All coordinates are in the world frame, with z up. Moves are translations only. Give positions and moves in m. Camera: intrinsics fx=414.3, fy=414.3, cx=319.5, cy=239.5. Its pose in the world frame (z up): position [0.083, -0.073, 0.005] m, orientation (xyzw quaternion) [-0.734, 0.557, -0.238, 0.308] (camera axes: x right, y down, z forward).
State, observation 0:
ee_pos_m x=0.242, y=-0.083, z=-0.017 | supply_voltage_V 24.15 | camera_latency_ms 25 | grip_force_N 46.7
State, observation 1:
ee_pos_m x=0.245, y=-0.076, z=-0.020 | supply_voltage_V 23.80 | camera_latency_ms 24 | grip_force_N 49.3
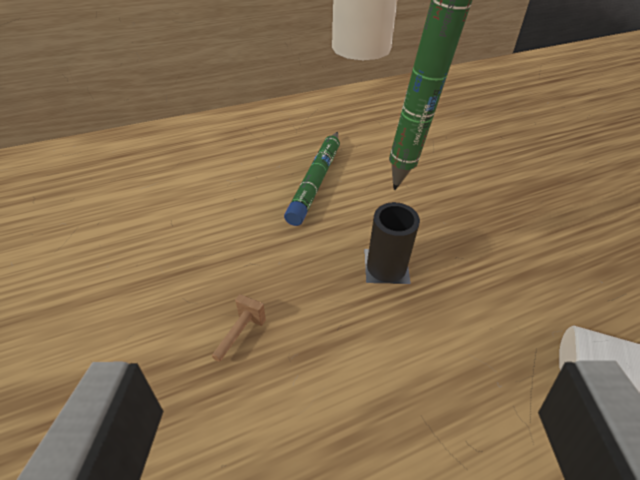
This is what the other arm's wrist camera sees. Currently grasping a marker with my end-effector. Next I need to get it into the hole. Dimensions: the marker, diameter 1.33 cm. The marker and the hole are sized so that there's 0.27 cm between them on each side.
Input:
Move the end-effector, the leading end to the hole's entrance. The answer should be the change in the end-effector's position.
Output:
x=0.005, y=-0.003, z=-0.022
